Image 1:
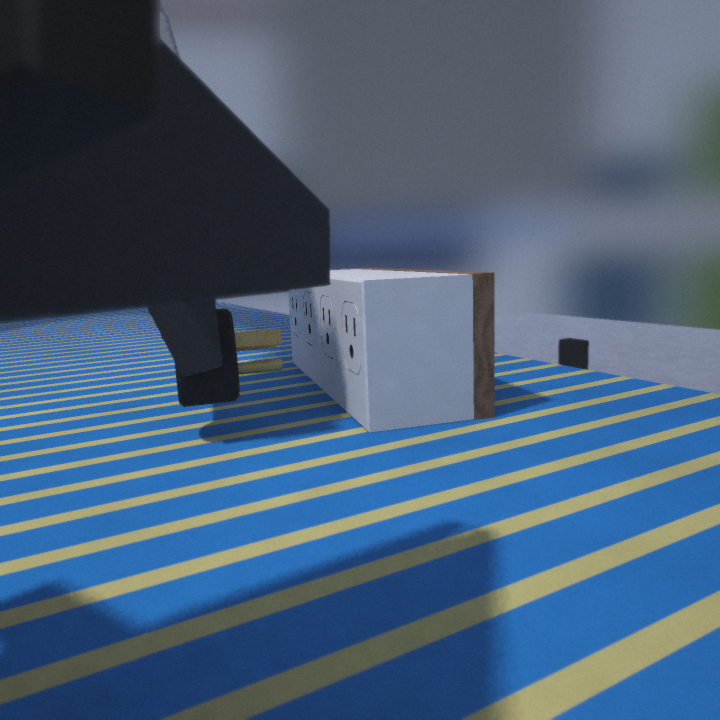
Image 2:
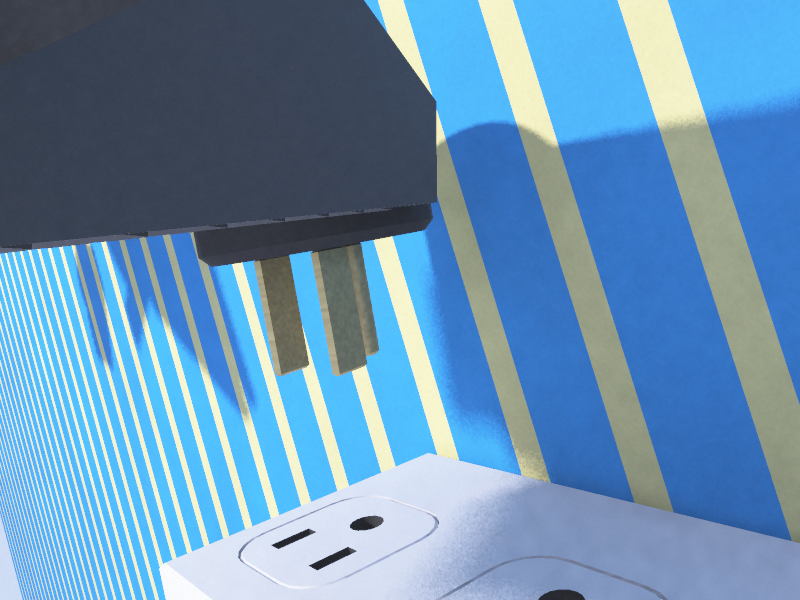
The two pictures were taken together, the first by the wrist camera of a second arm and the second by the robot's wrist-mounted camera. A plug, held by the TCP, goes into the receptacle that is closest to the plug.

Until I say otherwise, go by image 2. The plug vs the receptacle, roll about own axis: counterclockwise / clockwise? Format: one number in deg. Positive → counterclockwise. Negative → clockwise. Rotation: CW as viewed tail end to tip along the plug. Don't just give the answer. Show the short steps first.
Across its tip, its midline runs from (311, 363) to (375, 362)
Matched to the receptacle, that would run from (320, 361) to (367, 365)
So it's rolled about 15° counterclockwise
=> 15
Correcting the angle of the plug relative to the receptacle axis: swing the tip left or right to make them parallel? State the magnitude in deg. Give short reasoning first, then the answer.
Tip at (342, 363)
20 mm back along its center line: (320, 240)
If it were straight, that would be at (320, 240)
The difference has a component of 0.2 px left
At about 6.32 px/mm, that's 0.2 / 6.32 = 0.0 mm
Its tail end leans asin(0.0 / 20) = 0° that way
=> 0°
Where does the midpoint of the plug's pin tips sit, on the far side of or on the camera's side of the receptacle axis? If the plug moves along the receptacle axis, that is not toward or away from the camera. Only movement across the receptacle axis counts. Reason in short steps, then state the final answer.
Image 2: tip at (342, 363), receptacle at (338, 536)
Image 1: tip at (280, 350), receptacle at (350, 337)
Let g be the gap along the axis, d the offset away from image 2's camera, and s the offset to the right in image 2
s ≈ 5.7 mm
In image 2 it looks 26.1 mm out along the axis: 0.92 g + 0.39 d - 0.01 s = 26.1
In image 1 it looks 3.0 mm across the axis (down is positive): 0.62 d + 0.79 s = 3.0
Solving: g = 29.5 mm, d = -2.4 mm
=> Camera's side
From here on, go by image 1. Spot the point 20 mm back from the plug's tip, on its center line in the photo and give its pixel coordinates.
(231, 355)
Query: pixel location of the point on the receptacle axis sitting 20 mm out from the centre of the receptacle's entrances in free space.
(304, 341)
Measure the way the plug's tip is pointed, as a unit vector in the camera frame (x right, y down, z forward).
[0.96, -0.09, 0.28]
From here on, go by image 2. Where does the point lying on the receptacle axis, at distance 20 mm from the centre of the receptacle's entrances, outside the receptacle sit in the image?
(317, 421)
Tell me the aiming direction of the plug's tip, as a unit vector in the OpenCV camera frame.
[0.17, 0.98, 0.11]
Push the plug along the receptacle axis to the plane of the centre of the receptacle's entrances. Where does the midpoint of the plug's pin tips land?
(373, 534)
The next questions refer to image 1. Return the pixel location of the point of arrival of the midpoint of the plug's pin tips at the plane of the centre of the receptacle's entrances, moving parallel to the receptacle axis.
(348, 344)
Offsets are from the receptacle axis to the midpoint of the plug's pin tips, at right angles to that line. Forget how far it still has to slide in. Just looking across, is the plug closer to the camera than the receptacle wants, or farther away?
farther away
